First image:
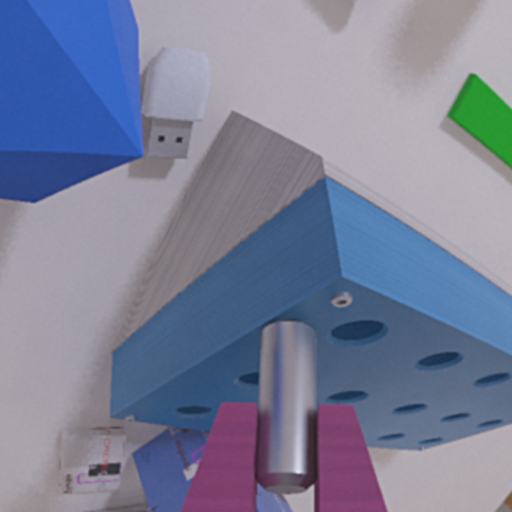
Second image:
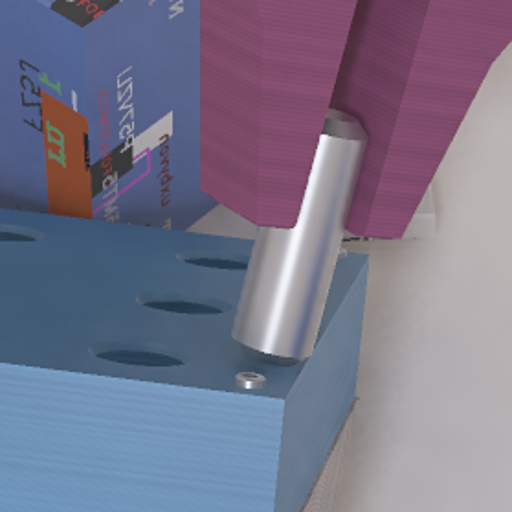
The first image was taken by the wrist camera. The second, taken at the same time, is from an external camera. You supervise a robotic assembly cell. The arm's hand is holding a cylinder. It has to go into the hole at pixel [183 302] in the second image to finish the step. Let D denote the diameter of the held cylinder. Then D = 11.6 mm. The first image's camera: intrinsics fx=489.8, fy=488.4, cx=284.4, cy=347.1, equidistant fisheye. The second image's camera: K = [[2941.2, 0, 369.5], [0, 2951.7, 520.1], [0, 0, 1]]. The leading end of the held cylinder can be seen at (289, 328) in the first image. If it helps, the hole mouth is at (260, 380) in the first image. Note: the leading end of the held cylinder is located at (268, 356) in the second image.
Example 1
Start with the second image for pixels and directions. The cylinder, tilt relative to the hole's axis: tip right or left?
left

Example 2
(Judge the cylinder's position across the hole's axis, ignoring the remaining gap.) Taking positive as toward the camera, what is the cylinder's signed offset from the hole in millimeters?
+33.1 mm

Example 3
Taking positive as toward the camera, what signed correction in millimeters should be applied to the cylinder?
-33.1 mm
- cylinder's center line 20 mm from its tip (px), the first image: (287, 415)
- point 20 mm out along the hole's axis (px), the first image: (265, 451)
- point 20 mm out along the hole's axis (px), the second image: (195, 169)
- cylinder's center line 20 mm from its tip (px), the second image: (303, 218)
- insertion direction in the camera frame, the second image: [-0.11, 0.96, 0.27]
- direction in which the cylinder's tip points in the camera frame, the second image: [-0.25, 0.92, 0.30]
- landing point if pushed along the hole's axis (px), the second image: (267, 361)
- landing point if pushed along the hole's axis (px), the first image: (288, 325)
